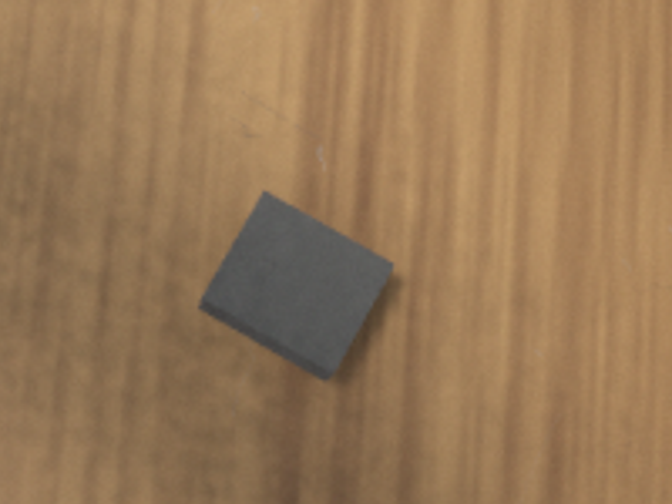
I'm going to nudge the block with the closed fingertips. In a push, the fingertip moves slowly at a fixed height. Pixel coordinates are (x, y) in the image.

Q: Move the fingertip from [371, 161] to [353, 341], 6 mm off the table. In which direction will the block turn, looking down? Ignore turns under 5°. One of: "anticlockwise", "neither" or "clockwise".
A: clockwise
